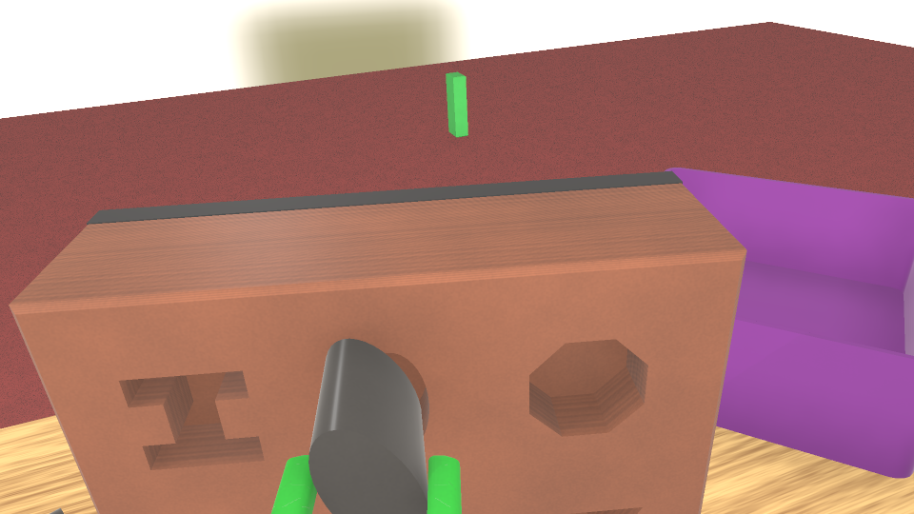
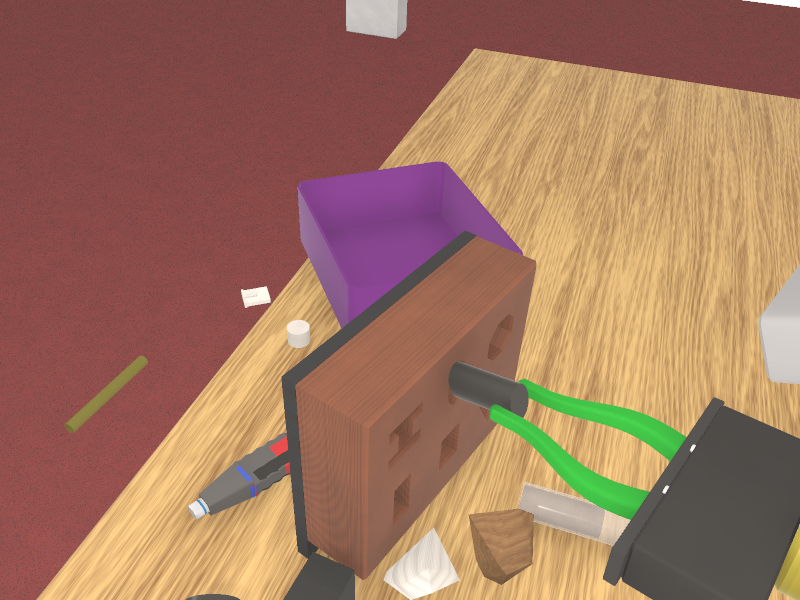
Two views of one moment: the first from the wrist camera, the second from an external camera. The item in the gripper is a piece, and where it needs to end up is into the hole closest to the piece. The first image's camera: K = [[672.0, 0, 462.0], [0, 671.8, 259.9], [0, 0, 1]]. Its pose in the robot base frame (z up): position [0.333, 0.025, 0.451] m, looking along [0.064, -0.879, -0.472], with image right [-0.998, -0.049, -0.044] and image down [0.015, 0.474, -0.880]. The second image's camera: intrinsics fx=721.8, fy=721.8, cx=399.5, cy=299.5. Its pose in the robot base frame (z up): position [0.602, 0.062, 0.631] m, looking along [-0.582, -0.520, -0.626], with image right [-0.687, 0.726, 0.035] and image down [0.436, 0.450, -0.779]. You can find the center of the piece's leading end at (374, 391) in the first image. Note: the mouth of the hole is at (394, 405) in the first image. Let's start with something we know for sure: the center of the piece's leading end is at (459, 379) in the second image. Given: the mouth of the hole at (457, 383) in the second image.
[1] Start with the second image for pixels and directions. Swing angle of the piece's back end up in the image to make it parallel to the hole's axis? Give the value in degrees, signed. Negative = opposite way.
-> -6.8
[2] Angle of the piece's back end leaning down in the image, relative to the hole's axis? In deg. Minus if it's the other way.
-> -6.8
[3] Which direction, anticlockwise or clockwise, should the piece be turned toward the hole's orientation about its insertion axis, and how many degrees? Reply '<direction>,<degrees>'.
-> clockwise,27.6
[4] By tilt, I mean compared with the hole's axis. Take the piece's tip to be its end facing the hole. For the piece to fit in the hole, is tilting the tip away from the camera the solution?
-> No
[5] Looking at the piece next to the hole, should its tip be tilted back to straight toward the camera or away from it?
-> Its tip should be tilted back toward the camera.
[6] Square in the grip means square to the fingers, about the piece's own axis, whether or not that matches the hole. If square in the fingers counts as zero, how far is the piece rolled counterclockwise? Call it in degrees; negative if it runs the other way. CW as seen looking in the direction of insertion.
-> +32.3
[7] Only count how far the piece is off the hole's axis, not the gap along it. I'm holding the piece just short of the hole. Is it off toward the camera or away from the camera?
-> It's off toward the camera.
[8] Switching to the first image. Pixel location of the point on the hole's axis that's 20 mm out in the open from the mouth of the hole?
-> (392, 463)
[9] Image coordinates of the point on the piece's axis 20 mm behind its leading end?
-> (373, 440)
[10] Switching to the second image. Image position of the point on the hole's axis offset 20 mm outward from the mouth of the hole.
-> (487, 398)
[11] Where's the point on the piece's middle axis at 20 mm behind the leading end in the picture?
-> (491, 391)
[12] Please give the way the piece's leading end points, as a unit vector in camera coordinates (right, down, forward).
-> [-0.82, -0.27, 0.50]
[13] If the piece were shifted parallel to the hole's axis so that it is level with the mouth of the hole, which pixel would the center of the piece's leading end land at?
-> (454, 377)
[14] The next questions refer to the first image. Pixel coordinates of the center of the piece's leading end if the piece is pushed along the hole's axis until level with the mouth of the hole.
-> (375, 383)
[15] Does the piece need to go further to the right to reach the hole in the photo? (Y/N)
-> Y
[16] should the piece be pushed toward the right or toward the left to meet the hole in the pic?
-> toward the right
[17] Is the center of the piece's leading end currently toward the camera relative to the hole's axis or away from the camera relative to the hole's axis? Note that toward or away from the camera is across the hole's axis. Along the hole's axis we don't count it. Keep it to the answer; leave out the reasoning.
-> toward
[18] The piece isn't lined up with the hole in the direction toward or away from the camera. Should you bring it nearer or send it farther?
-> Farther
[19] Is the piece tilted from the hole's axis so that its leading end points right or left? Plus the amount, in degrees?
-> left, 1.2 degrees
